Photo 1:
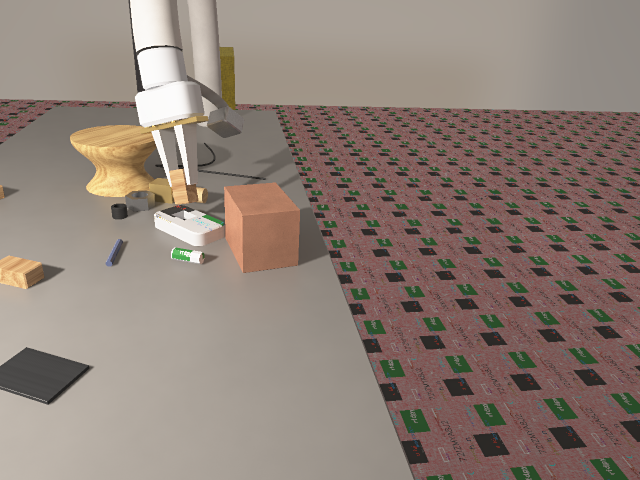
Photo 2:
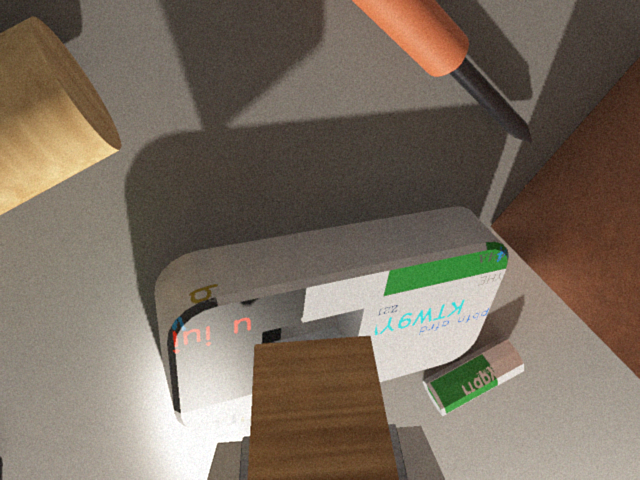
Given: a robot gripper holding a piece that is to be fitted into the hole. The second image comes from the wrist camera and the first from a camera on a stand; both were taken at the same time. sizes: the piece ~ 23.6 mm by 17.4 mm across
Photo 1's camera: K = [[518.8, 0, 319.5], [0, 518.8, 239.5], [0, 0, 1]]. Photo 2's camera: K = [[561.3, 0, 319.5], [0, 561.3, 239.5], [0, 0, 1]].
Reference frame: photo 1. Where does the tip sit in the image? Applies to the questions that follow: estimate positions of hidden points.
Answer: x=187, y=203
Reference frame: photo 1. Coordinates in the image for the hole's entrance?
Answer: x=184, y=215
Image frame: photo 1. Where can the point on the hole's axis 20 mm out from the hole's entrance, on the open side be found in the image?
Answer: x=183, y=200
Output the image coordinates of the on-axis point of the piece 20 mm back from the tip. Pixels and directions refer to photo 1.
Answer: x=184, y=187
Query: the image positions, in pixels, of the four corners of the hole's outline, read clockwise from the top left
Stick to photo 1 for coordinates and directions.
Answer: x=171, y=214, x=183, y=210, x=197, y=216, x=184, y=220
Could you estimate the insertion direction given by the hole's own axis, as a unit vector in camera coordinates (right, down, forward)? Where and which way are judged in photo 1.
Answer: [-0.05, 0.90, 0.43]
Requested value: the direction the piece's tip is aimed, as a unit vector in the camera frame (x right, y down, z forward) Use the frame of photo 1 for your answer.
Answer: [0.14, 0.98, 0.15]
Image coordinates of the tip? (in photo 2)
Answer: x=314, y=365
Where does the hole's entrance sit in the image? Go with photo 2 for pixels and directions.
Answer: x=311, y=346
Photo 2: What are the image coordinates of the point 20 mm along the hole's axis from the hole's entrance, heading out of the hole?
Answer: x=344, y=415
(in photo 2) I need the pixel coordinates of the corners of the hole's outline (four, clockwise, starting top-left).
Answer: x=262, y=331, x=364, y=308, x=353, y=359, x=259, y=384
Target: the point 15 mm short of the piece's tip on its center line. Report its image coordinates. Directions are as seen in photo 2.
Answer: x=318, y=423
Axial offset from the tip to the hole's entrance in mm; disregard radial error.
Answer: 12 mm
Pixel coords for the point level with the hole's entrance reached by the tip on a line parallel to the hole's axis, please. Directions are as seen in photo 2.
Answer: x=295, y=325
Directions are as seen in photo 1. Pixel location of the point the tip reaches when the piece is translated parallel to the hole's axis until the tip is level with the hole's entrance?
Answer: x=187, y=212
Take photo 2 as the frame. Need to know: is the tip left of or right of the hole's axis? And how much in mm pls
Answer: Left, 1 mm
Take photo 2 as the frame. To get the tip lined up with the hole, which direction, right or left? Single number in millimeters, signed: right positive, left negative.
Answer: 1
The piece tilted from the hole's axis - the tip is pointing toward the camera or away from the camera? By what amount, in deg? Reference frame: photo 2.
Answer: Away, 13°
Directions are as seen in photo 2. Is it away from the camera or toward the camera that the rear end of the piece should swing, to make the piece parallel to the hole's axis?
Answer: Away
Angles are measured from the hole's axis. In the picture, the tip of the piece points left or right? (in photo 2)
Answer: right
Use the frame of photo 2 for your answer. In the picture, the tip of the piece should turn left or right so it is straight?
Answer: left
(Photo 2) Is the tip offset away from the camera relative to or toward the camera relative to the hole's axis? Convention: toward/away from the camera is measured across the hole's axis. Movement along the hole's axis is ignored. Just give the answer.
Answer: Toward
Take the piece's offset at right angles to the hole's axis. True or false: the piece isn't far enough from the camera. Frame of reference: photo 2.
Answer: True
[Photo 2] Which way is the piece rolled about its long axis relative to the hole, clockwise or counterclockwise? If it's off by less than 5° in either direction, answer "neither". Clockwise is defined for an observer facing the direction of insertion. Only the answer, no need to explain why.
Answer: Counterclockwise
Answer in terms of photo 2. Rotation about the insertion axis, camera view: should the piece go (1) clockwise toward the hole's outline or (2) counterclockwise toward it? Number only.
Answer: 1
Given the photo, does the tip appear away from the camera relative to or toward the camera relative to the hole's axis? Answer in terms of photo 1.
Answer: Away
